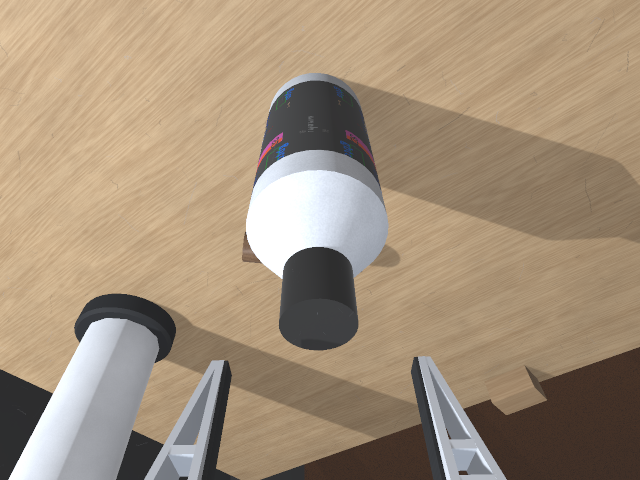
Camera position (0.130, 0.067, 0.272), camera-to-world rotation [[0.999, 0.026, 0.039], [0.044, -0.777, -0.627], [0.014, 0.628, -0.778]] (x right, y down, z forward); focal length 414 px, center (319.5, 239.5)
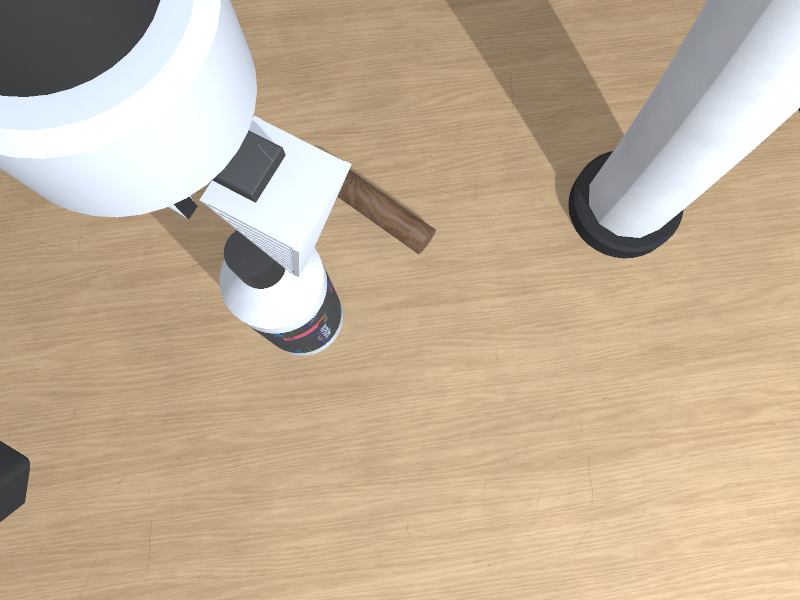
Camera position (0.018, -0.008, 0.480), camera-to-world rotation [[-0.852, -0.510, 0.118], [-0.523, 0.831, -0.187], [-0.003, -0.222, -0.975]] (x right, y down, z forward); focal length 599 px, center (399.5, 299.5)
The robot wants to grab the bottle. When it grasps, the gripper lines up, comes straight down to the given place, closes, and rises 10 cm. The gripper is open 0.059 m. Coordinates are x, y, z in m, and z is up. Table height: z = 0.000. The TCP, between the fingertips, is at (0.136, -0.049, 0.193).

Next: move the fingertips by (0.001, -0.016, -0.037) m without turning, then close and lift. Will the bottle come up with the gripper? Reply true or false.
false

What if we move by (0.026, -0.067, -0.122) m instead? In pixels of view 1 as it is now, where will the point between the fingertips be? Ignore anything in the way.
(353, 265)

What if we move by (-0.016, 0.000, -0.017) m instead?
(276, 324)
